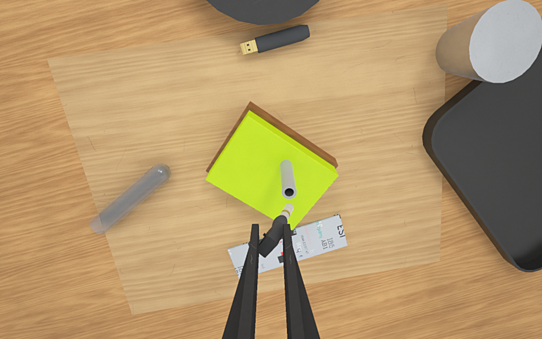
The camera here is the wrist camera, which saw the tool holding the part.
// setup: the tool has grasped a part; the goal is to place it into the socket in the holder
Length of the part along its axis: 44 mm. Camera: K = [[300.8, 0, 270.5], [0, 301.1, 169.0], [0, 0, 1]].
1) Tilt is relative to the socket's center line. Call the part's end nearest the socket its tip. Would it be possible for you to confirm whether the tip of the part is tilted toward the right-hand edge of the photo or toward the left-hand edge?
It is tilted toward the right-hand edge.
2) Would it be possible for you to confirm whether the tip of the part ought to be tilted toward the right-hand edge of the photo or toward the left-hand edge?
It ought to be tilted toward the left-hand edge.
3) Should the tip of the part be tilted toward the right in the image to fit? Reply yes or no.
no
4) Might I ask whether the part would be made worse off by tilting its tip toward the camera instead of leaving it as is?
No
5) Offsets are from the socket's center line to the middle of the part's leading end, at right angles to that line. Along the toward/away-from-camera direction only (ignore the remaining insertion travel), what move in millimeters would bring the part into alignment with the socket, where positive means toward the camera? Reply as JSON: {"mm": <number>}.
{"mm": 10.2}
